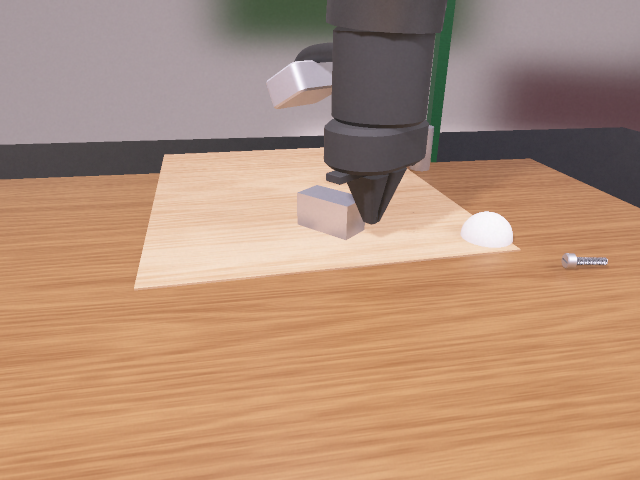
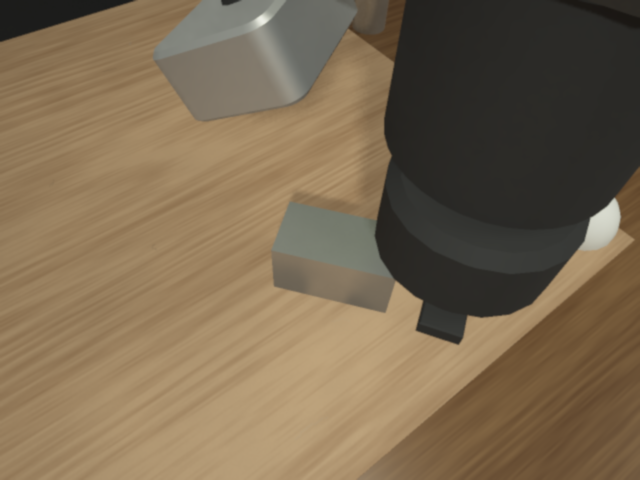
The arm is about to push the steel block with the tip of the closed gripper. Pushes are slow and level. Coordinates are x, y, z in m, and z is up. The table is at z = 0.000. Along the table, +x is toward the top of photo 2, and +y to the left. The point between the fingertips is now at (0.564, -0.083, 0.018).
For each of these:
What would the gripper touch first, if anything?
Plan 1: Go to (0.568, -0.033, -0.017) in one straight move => The steel block
